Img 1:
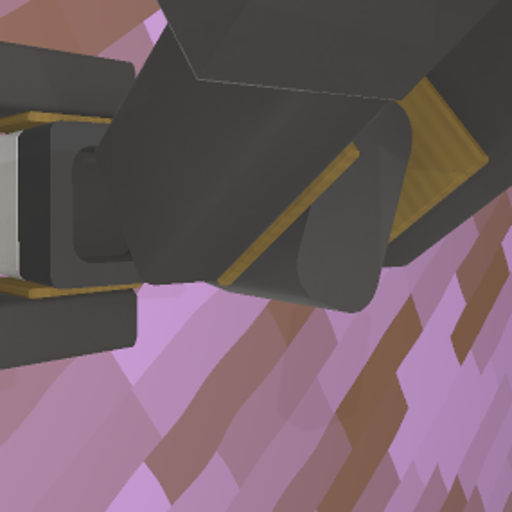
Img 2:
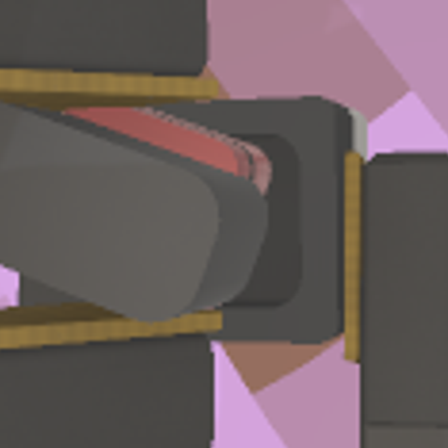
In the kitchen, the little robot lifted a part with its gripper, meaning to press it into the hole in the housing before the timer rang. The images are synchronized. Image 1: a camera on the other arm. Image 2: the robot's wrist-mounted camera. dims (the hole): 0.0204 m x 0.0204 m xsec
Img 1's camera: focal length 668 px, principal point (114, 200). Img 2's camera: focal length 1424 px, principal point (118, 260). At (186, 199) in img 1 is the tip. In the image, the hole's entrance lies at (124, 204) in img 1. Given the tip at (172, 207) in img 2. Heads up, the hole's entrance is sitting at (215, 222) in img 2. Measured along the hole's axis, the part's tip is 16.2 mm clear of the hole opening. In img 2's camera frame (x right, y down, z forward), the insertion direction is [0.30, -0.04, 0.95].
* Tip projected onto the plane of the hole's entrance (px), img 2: (209, 206)
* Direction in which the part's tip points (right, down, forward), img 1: [-0.49, 0.01, 0.87]
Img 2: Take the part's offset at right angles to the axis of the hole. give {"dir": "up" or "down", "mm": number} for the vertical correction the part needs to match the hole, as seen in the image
{"dir": "down", "mm": 1.9}
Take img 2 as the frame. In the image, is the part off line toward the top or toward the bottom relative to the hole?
Toward the top
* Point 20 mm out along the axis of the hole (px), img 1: (190, 204)
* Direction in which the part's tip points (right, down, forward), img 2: [0.30, -0.04, 0.95]
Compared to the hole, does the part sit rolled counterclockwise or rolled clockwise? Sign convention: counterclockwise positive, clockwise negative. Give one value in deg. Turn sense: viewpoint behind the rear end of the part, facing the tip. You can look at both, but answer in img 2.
-21
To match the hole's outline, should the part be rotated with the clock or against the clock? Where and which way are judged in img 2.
against
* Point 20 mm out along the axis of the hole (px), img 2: (169, 225)
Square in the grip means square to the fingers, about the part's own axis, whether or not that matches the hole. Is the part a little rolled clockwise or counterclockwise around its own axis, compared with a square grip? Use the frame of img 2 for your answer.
Clockwise
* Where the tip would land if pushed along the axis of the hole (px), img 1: (133, 200)
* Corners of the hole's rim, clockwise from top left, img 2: (131, 138), (299, 132), (302, 308), (134, 308)
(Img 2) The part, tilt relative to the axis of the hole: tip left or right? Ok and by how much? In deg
0°
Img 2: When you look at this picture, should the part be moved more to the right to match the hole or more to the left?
right
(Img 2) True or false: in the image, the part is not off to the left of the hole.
False
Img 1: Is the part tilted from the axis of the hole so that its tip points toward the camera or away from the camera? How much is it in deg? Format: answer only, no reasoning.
0°
